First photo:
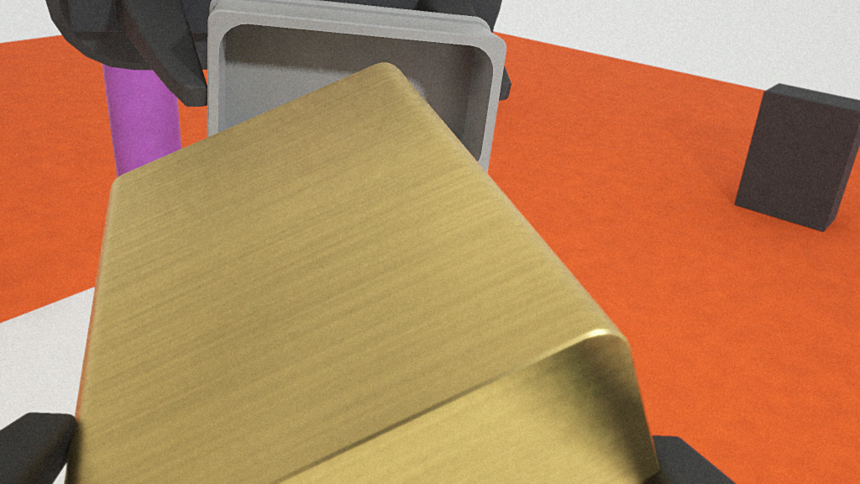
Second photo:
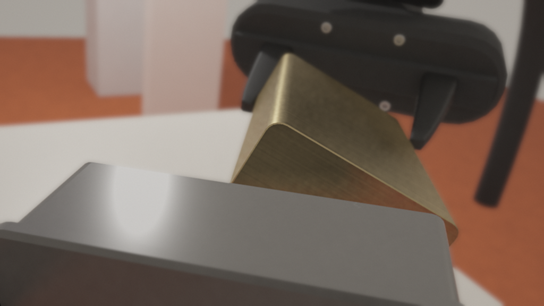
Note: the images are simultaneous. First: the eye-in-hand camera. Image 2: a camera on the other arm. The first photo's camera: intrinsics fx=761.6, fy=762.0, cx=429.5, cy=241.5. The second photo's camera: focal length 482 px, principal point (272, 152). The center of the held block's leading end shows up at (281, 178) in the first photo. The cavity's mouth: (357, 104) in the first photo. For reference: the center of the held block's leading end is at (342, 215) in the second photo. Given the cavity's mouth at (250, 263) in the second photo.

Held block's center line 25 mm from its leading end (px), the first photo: (300, 244)
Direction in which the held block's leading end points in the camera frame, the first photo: [-0.28, -0.48, 0.83]
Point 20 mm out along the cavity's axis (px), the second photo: (271, 205)
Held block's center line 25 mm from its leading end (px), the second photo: (336, 172)
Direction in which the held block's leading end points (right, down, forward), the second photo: [-0.06, 0.38, -0.92]
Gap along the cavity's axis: 32 mm
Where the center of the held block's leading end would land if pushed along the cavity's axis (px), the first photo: (282, 132)

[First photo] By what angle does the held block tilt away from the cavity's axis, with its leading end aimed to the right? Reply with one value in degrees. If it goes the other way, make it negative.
-7

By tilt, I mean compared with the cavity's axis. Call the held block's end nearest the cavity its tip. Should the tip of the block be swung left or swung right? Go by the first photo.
It should be swung right.

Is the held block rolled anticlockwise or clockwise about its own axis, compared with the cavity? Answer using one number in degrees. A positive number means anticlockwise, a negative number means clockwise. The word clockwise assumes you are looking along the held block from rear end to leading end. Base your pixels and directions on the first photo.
27

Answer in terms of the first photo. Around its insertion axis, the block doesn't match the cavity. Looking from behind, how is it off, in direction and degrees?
Counter-clockwise by 27°

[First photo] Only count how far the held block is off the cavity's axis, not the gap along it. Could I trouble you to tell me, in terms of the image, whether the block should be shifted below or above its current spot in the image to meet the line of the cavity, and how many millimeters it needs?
Above, 6 mm

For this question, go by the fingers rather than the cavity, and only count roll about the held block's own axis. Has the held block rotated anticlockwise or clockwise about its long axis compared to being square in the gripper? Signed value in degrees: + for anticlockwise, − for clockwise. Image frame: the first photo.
24

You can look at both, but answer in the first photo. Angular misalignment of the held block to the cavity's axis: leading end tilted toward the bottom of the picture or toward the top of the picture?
Up

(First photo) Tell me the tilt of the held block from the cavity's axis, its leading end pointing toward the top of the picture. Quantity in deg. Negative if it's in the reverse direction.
6

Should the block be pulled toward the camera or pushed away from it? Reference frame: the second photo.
pulled

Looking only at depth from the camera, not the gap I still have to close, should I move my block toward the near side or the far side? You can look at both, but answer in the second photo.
Toward the near side.
